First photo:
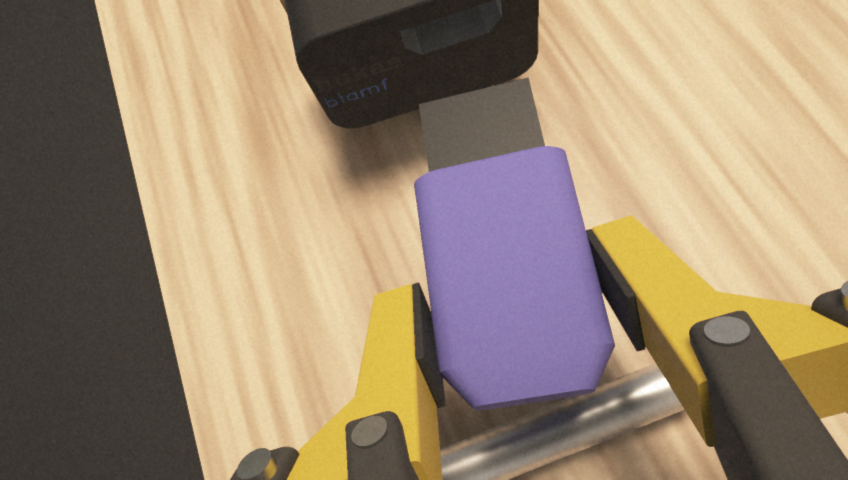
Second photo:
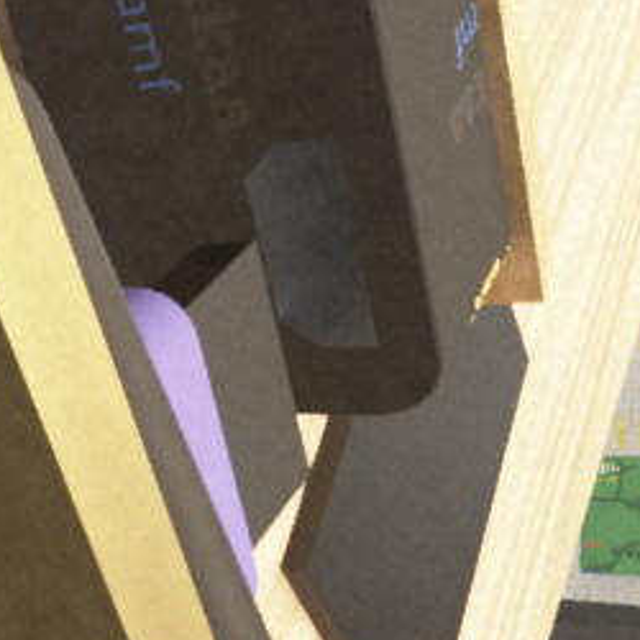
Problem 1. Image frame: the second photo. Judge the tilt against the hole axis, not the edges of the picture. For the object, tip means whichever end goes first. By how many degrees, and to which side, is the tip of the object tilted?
4° to the right

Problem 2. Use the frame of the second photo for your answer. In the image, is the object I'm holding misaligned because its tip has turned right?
Yes

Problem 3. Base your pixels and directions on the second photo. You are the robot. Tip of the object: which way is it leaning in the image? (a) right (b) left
a

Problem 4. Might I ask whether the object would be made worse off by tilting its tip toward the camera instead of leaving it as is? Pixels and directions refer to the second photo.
No

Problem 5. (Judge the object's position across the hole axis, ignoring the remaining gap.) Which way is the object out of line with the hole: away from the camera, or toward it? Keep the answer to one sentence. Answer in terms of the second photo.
It is out of line toward the camera.

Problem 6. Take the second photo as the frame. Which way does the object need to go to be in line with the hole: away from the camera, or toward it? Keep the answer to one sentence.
It needs to go away from the camera.

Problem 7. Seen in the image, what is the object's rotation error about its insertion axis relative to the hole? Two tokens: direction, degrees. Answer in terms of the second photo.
anticlockwise 2

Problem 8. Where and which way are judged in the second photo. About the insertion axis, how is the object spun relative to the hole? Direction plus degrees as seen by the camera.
CCW 2°

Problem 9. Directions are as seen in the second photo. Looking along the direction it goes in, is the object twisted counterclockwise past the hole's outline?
Yes.
